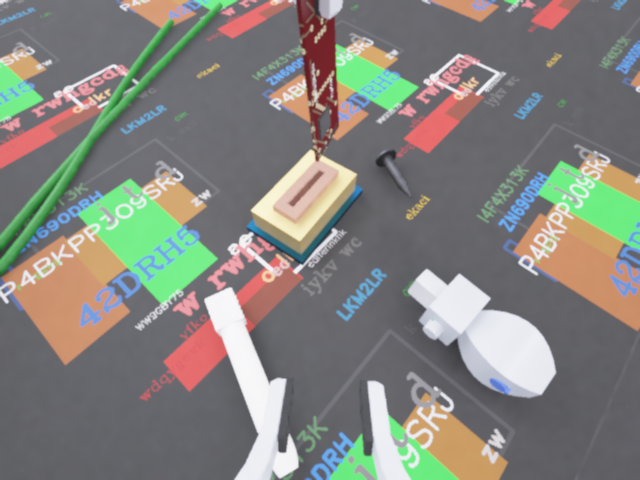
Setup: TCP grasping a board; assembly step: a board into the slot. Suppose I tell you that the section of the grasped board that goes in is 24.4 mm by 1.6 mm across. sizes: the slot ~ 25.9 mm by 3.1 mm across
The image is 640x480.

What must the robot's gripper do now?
Swing the board's back end 4° right and 3° to the near side, pivoting on its bottom. Turn it 12° clockwise, as seen from its back end. Shift the board 10.1 mm left and 7.3 mm to the near side. Then push it straight in.
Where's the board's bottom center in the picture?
[327, 143]
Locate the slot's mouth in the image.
[306, 187]
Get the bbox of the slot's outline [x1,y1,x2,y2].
[287, 169, 324, 206]
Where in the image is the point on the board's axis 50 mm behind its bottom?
[318, 29]
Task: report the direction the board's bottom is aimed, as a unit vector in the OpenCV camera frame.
[0.07, 0.56, 0.83]
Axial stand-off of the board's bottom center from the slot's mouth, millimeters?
21.9 mm
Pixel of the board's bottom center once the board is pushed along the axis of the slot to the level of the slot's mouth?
[326, 175]
